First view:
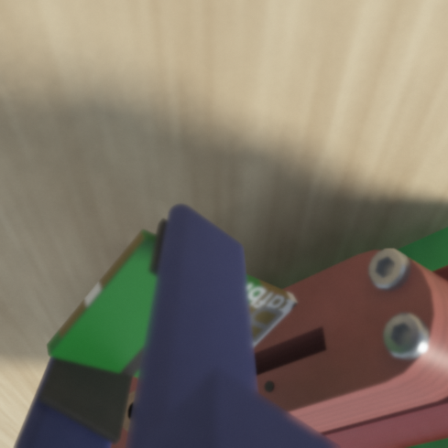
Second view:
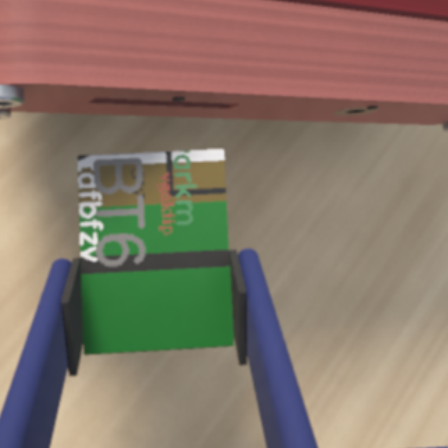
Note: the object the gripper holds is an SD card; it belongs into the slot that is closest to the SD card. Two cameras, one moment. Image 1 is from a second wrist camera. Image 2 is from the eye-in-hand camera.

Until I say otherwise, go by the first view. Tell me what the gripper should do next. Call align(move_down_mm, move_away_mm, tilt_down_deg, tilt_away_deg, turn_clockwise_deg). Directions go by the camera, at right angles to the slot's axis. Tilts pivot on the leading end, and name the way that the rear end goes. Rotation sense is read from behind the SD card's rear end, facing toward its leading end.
align(1.3, 3.1, 0, 0, 23)
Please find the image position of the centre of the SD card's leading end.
(249, 345)
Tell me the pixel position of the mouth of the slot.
(267, 359)
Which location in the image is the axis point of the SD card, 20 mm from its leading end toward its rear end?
(159, 316)
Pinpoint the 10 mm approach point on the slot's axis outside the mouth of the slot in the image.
(229, 347)
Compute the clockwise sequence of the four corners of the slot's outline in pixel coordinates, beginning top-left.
(216, 367), (322, 326), (326, 350), (217, 389)
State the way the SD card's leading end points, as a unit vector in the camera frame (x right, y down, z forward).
[0.71, 0.37, 0.59]
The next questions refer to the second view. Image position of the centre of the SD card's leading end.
(151, 152)
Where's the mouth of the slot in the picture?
(167, 103)
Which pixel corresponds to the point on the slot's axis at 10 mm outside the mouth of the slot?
(169, 162)
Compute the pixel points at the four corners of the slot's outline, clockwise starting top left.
(88, 103), (95, 97), (240, 104), (229, 108)
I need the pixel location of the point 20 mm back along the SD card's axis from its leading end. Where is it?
(156, 274)
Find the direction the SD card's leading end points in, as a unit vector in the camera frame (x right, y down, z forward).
[-0.05, -0.99, 0.10]
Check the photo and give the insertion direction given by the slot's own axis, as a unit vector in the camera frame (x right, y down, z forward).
[-0.05, -0.99, 0.10]
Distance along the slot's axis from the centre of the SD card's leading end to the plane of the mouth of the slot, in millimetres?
9 mm
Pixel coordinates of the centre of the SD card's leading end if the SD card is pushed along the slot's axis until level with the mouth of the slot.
(149, 102)
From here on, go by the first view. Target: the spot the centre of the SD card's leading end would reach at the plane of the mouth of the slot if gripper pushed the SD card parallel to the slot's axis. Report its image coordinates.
(281, 356)
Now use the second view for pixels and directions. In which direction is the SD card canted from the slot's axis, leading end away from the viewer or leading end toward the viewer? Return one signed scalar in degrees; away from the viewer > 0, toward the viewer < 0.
0
